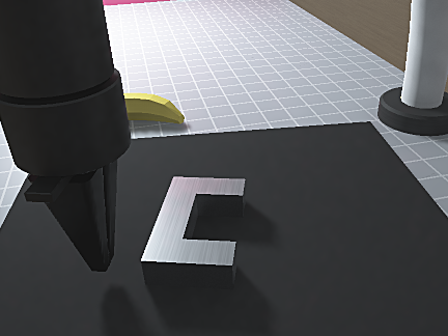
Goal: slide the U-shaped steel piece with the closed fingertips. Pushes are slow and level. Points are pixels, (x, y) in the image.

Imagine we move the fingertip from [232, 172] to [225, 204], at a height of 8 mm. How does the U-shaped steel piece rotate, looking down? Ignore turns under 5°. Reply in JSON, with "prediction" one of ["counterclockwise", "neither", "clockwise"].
{"prediction": "clockwise"}
